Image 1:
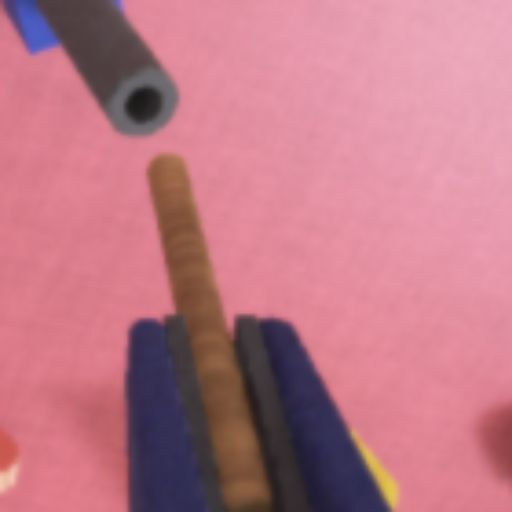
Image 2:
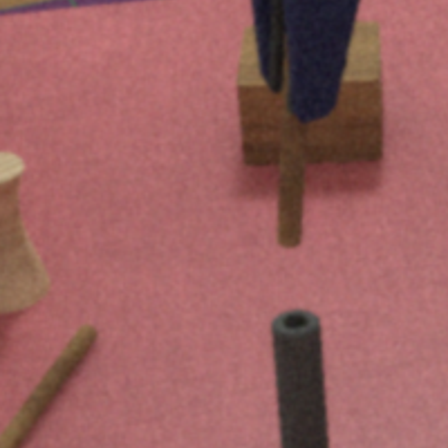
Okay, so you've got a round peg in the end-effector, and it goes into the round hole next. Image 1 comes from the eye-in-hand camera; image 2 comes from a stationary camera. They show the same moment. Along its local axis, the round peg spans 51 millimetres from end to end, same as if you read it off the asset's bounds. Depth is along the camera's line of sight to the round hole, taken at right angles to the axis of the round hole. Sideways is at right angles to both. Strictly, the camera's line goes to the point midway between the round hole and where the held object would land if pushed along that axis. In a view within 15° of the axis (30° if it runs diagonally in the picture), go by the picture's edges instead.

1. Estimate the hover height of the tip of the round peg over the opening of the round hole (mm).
17.2

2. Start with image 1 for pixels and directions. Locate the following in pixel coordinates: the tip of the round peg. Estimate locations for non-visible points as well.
(166, 169)

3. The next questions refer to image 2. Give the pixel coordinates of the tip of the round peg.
(288, 242)

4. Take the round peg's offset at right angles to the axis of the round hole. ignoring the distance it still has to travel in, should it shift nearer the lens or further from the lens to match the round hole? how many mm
further from the lens, 3.7 mm

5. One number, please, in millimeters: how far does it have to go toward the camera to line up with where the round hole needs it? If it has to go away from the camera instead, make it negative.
-3.7 mm

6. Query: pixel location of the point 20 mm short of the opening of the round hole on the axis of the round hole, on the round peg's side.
(287, 216)

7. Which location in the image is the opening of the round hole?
(295, 321)

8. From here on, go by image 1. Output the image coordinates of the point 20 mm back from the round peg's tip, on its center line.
(192, 281)

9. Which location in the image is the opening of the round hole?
(143, 105)

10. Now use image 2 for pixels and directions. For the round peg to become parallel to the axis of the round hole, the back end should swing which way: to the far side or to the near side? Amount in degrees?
10° to the far side

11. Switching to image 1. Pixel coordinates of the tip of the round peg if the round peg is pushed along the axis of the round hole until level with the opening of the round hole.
(116, 93)

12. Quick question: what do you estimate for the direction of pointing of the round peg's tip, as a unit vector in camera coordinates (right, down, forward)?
[-0.02, -0.59, 0.81]

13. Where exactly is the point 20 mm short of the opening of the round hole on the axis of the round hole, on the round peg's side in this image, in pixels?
(205, 194)

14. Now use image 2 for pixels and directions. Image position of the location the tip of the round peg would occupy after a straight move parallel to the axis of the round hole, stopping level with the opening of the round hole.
(295, 333)

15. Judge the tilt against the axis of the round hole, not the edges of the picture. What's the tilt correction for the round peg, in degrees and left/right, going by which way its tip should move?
6° right

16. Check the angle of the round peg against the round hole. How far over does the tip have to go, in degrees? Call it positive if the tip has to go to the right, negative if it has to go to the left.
+6°

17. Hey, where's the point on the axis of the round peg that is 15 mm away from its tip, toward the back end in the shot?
(292, 169)

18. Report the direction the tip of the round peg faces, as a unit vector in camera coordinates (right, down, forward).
[-0.06, 0.81, 0.58]
